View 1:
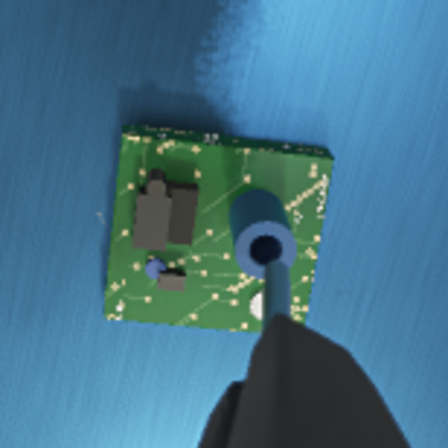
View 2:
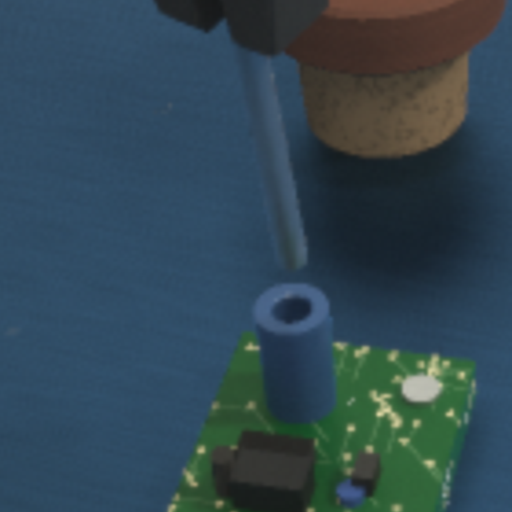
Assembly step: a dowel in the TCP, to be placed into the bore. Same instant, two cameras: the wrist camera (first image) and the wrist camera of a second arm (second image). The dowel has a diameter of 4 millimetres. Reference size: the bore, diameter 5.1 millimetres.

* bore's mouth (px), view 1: [266, 250]
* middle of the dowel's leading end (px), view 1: [276, 273]
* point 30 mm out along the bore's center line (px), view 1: [287, 332]
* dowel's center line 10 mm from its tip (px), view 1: [276, 296]
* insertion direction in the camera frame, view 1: [-0.10, -0.41, 0.91]
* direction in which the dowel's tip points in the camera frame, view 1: [0.00, -0.37, 0.93]
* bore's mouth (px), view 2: [291, 308]
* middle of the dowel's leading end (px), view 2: [292, 258]
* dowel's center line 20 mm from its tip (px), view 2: [268, 140]
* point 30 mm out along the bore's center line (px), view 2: [269, 115]
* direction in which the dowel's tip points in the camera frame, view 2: [0.09, 0.63, 0.77]
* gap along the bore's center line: 7.6 mm
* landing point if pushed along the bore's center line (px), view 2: [297, 303]
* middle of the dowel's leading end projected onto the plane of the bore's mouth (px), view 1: [271, 254]
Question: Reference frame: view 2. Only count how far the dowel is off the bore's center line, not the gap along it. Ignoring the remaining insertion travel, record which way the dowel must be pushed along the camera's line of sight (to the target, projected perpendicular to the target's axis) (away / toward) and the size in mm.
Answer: Toward, 0.7 mm
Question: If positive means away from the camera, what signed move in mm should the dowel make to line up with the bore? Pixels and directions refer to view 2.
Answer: -0.7 mm
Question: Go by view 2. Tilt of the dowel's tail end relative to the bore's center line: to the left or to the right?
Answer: left
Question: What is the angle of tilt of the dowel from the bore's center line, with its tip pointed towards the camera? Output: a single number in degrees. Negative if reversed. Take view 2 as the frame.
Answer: -5
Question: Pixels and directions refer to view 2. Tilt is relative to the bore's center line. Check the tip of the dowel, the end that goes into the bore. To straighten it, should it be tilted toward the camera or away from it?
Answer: Toward the camera
